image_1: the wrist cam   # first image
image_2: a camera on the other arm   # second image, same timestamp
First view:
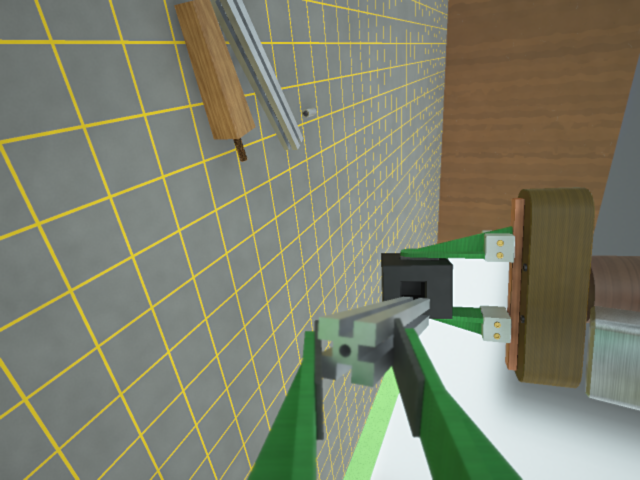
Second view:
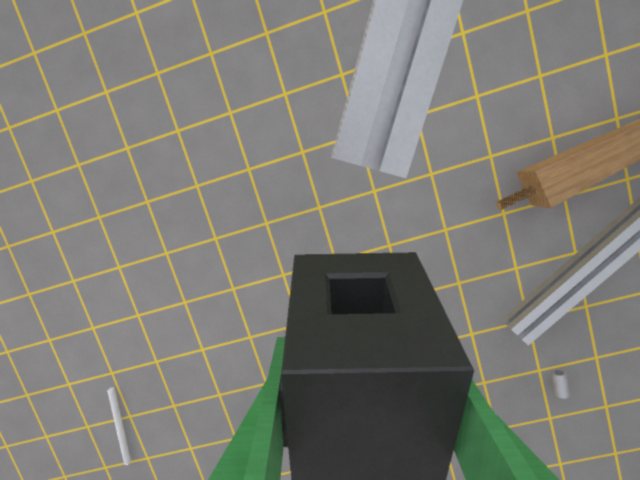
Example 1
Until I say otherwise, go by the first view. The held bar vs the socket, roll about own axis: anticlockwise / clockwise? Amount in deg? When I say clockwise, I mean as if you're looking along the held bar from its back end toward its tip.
clockwise, 2°

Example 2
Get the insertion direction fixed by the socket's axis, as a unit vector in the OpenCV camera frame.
[0.14, -0.17, 0.97]

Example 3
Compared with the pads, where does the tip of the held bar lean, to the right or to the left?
right

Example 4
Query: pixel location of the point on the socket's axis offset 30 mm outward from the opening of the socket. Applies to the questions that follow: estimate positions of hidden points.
x=418, y=309

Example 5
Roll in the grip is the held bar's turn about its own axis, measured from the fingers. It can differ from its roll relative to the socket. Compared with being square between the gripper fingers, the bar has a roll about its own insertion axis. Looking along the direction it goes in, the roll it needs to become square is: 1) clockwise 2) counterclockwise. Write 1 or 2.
2

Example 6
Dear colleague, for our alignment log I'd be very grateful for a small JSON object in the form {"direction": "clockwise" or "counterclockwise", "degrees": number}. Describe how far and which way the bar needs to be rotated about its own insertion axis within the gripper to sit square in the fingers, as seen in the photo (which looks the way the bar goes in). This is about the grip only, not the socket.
{"direction": "counterclockwise", "degrees": 5}

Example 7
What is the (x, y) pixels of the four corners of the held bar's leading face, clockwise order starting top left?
x=403, y=296, x=429, y=298, x=428, y=325, x=402, y=322

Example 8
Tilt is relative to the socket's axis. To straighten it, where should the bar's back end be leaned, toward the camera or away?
It should be leaned away from the camera.

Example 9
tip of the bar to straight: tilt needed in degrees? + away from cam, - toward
-20°

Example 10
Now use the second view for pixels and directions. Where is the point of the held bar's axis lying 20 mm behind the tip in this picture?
x=393, y=71

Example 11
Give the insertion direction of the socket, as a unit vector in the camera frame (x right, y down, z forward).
[0.02, 0.88, 0.47]

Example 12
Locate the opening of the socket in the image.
x=360, y=291

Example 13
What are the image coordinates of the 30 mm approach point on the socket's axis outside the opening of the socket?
x=365, y=178

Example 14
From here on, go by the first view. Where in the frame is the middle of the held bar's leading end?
x=416, y=310

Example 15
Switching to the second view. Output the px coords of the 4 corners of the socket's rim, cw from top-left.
x=329, y=275, x=385, y=274, x=396, y=310, x=331, y=311

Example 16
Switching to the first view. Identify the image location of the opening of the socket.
x=413, y=293

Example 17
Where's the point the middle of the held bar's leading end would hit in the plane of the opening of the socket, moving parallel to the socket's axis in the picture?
x=410, y=293

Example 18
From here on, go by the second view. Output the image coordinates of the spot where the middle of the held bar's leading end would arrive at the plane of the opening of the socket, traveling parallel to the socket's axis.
x=360, y=287

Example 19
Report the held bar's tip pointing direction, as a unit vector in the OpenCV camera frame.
[-0.26, 0.94, 0.23]

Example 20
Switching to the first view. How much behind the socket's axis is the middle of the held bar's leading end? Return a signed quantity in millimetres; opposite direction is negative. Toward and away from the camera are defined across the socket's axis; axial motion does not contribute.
-1

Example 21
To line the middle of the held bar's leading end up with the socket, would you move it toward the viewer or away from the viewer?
away

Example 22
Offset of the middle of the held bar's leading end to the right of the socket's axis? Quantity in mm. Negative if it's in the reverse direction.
-2

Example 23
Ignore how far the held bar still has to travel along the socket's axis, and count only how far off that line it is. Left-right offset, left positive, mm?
2 mm

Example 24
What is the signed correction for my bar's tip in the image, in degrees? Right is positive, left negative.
-8°

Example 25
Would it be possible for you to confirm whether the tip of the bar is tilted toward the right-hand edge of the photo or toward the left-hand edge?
It is tilted toward the right-hand edge.

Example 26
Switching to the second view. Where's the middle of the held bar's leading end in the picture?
x=365, y=167

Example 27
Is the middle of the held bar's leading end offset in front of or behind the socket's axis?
behind

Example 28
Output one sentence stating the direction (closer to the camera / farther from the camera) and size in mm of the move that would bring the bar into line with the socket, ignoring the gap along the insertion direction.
Move it 2 mm closer to the camera.
